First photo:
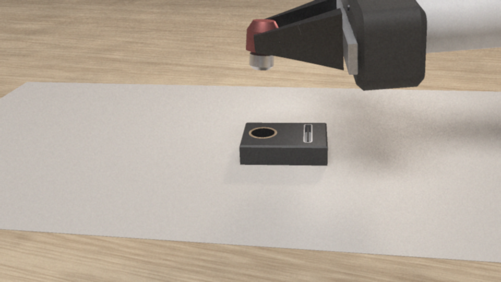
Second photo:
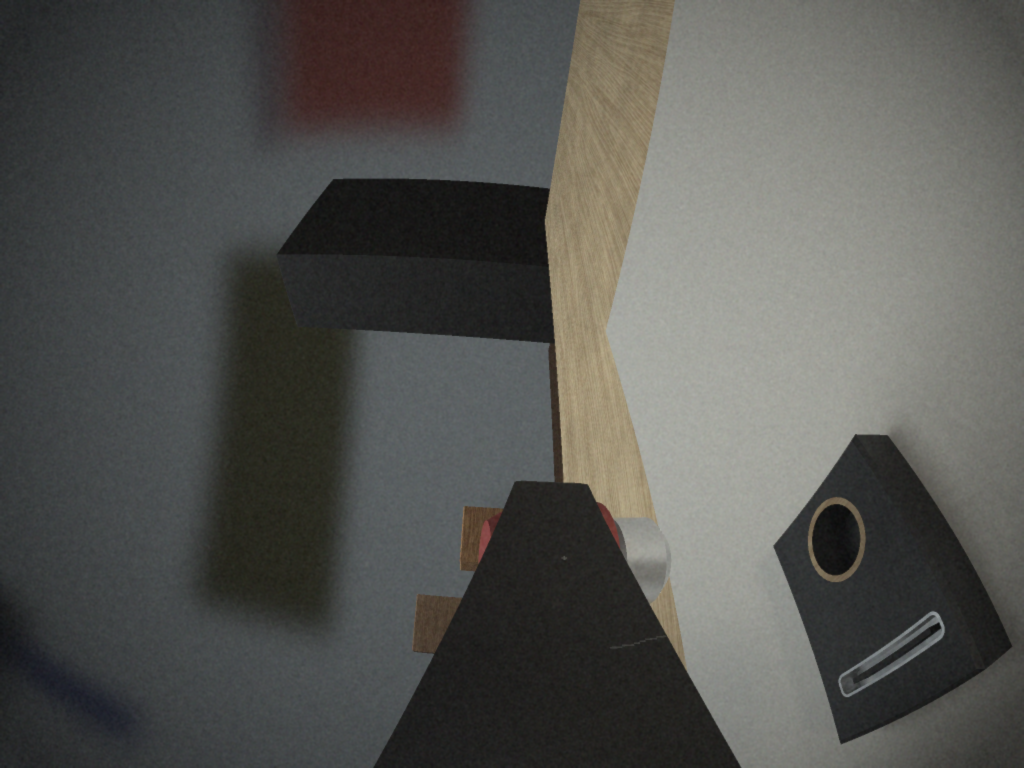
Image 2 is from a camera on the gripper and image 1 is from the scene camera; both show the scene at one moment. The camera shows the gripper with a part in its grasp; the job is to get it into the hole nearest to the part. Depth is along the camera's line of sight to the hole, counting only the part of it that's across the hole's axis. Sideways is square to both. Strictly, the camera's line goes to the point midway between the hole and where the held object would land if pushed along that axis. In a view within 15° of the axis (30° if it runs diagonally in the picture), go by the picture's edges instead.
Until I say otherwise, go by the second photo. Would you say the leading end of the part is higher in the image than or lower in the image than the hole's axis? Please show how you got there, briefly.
Tip at (655, 560), hole at (835, 539)
Gap along the axis ≈ 53.0 mm
Pushed straight in, it lands at (833, 542)
Its miss has a component of 2.3 px down in the image
Scale that way ≈ 3.79 px/mm
Offset = 2.3 / 3.79 = 0.6 mm
Final answer: lower

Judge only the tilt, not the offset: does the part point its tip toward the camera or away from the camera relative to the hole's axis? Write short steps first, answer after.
If it were straight, the part would be seen about 67° from end-on
It's seen about 60° from end-on
Its back end leans 67 - 60 = 7° toward the camera, so its tip points away from the camera
Final answer: away
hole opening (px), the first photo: (262, 132)
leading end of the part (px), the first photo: (261, 68)
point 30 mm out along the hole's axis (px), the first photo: (261, 97)
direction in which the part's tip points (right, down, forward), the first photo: [-0.05, 0.94, 0.33]
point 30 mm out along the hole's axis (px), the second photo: (746, 551)
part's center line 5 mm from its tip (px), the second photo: (634, 561)
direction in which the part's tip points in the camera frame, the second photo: [0.98, 0.10, 0.18]
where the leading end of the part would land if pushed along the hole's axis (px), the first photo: (263, 133)

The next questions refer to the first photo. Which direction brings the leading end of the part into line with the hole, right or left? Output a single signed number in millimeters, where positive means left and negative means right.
+0.2

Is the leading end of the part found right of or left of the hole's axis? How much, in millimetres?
right, 0.2 mm
